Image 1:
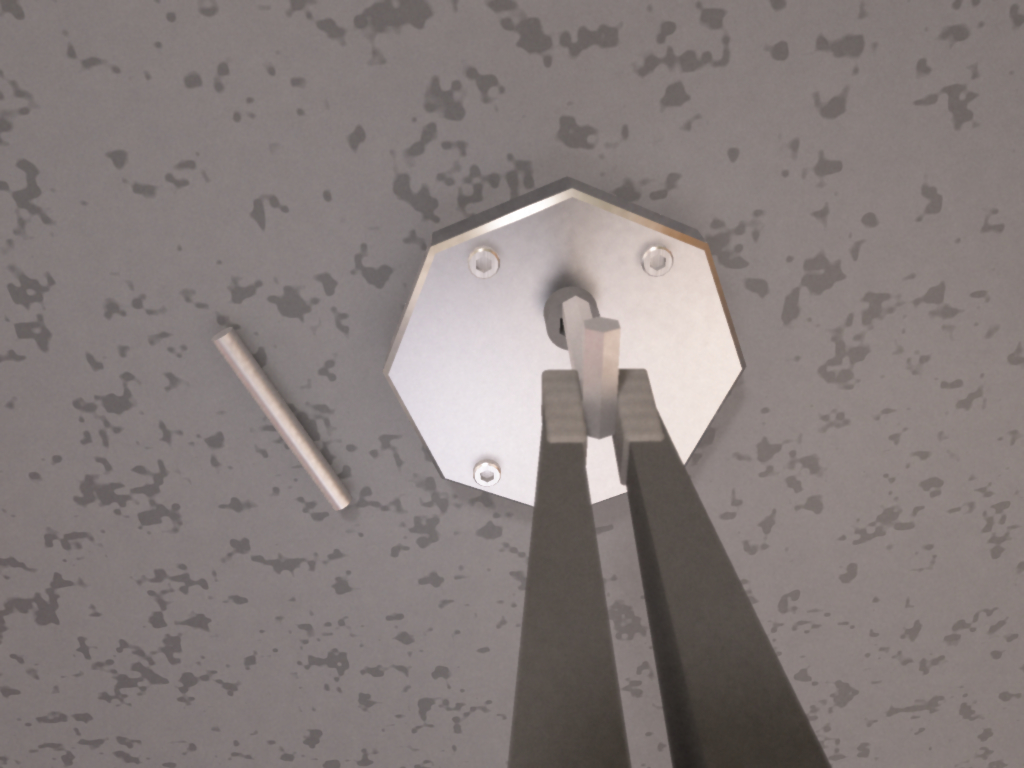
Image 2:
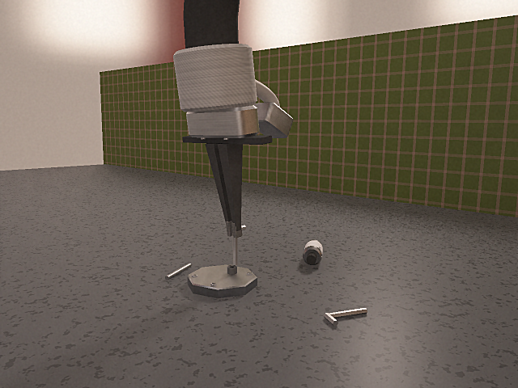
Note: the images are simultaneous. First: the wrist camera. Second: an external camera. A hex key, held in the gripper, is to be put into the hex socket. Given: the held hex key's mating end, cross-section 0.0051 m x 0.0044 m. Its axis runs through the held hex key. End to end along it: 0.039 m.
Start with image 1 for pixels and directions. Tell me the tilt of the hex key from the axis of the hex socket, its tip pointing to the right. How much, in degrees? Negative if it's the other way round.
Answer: +1
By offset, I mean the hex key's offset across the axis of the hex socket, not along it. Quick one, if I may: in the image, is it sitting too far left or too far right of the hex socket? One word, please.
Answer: right
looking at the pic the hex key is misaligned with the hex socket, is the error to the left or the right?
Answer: to the right
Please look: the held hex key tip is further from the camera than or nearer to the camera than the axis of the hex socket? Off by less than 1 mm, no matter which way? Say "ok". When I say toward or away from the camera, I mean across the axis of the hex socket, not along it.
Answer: nearer
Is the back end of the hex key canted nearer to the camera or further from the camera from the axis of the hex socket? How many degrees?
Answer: nearer, 1 degree
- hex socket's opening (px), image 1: (573, 325)
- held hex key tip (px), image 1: (575, 308)
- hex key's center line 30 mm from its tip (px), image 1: (593, 391)
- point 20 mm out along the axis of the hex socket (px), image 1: (587, 379)
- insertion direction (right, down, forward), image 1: [-0.03, -0.47, 0.88]
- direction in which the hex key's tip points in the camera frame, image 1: [-0.01, -0.45, 0.89]
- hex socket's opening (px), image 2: (232, 267)
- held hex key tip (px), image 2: (235, 264)
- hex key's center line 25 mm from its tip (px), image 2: (235, 240)
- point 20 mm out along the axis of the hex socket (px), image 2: (232, 247)
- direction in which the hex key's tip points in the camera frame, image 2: [-0.01, 0.99, 0.13]
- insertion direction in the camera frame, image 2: [-0.01, 0.99, 0.16]
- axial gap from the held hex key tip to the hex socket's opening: 1.3 mm
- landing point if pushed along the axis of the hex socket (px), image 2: (235, 266)
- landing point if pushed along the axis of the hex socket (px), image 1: (574, 305)
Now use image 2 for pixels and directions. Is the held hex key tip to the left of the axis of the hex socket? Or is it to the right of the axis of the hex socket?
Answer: right
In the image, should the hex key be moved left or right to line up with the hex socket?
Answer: Left
